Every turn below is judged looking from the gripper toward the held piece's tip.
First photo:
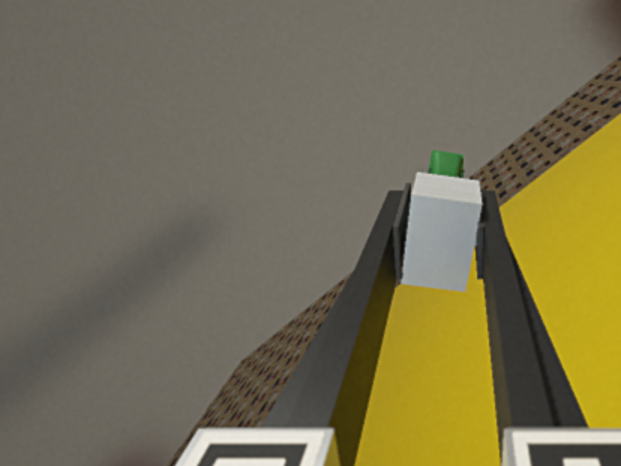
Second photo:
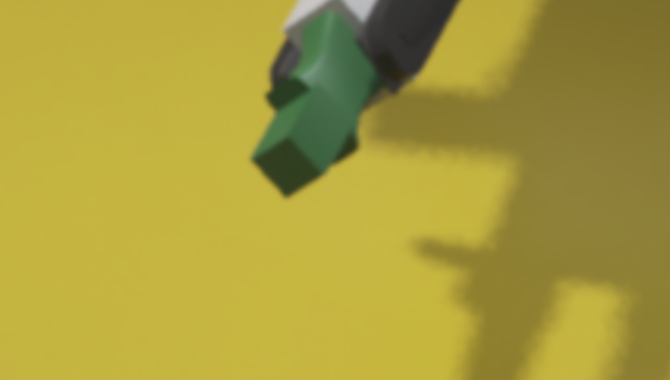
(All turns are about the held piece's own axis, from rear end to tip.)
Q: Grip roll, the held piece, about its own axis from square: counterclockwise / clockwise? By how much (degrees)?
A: 9° clockwise
